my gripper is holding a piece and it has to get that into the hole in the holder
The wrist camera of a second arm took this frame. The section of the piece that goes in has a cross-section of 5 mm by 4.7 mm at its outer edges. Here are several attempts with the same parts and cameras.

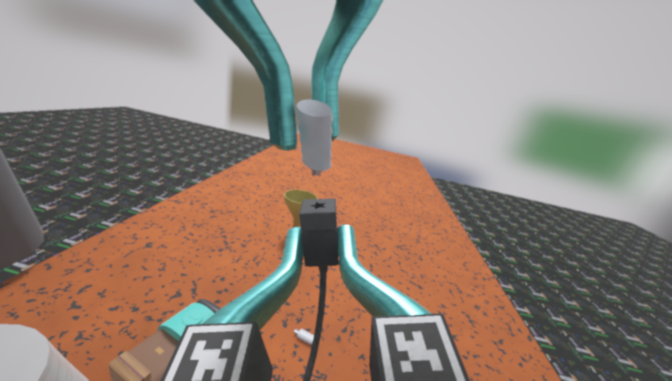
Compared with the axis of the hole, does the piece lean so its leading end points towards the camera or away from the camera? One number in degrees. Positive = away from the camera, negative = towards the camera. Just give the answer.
+34
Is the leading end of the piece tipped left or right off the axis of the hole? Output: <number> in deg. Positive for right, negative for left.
-1
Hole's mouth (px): [318, 205]

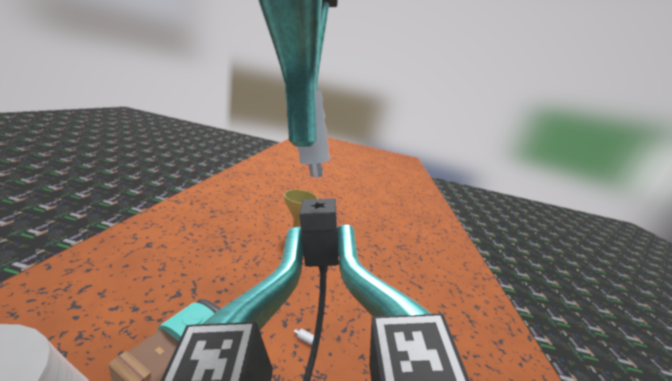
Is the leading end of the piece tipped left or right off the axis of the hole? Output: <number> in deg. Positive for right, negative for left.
+4
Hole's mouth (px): [318, 205]

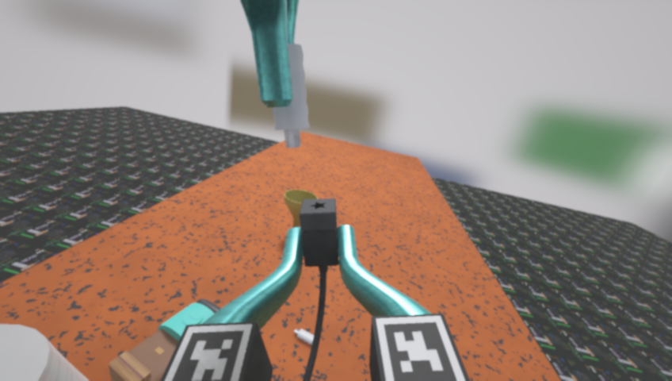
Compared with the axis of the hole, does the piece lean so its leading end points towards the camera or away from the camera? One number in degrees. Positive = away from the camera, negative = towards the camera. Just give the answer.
-7
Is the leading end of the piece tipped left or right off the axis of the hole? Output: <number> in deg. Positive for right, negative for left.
0
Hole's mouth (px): [318, 205]

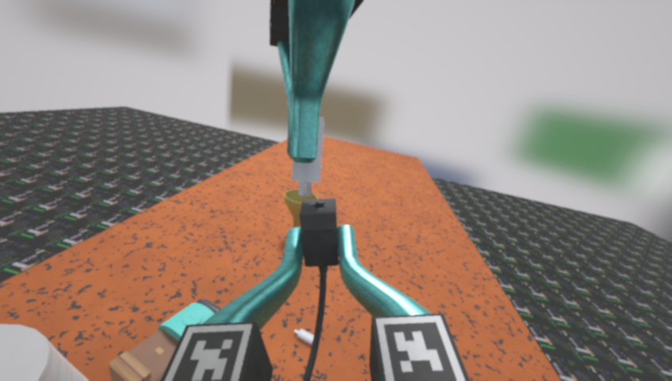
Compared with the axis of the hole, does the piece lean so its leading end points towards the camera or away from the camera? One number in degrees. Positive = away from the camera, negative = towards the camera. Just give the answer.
-10
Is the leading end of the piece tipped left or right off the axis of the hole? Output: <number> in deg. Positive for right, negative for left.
-8
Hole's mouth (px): [318, 205]

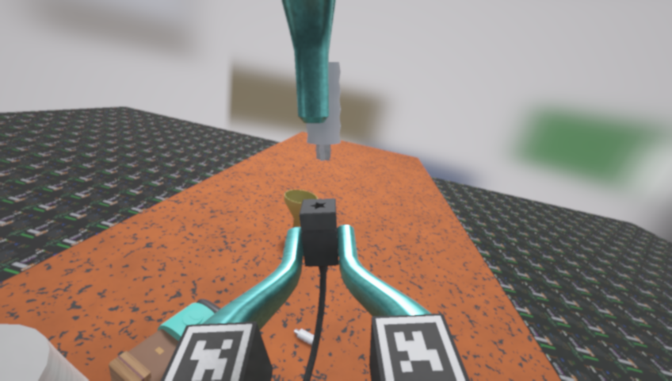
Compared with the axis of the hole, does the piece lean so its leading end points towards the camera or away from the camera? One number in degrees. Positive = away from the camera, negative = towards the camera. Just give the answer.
+1
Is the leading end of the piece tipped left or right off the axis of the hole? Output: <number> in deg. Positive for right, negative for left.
-2
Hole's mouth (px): [318, 205]
